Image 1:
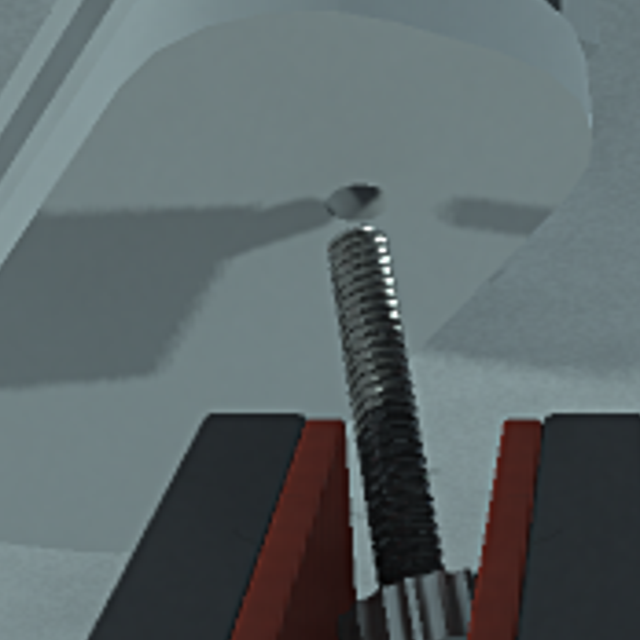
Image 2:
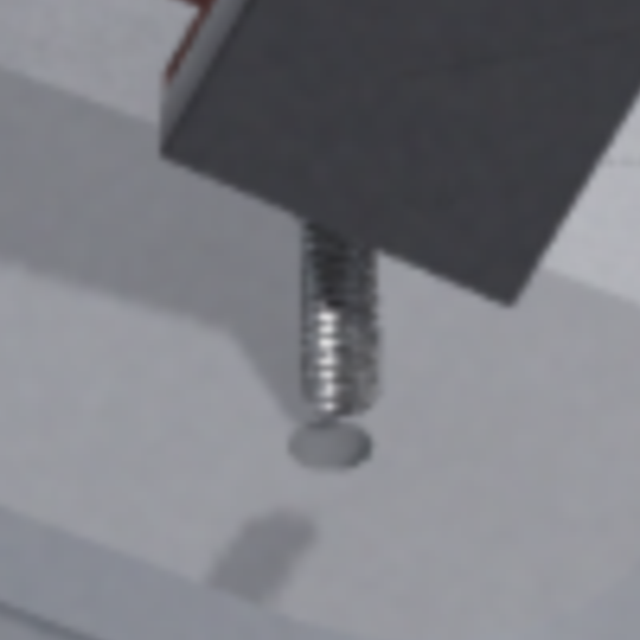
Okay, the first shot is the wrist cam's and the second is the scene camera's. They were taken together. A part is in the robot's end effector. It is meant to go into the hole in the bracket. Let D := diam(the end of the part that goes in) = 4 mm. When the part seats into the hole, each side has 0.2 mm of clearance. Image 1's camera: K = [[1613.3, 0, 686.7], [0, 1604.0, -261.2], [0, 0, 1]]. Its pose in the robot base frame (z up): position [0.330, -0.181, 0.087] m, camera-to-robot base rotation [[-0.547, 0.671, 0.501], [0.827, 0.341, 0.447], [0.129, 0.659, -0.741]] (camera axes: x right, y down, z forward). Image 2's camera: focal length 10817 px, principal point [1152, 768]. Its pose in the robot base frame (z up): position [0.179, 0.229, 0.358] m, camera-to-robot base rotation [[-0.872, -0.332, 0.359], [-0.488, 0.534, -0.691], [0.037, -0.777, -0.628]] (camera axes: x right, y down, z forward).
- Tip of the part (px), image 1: [356, 241]
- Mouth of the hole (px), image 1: [358, 203]
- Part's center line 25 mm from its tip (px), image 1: [420, 630]
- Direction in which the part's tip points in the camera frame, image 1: [-0.29, -0.64, 0.71]
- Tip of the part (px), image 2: [341, 393]
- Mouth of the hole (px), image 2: [330, 445]
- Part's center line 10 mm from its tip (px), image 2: [338, 255]
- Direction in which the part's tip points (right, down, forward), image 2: [-0.04, 0.67, 0.74]
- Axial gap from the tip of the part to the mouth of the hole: 3.3 mm
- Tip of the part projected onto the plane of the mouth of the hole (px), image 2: [342, 446]
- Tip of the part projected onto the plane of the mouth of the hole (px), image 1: [357, 198]
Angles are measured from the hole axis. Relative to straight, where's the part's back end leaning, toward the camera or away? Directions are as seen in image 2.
It's leaning toward the camera.
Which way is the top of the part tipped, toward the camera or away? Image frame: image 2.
toward
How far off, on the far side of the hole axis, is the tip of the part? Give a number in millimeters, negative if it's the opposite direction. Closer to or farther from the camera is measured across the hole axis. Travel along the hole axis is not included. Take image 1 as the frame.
-0.6
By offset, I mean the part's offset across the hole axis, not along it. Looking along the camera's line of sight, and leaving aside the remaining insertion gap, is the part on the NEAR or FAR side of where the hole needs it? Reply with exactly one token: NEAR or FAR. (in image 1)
NEAR
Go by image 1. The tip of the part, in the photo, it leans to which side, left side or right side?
left
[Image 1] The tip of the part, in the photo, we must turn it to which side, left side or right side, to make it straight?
right
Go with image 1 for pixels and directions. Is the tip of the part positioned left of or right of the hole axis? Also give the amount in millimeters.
0.0 mm
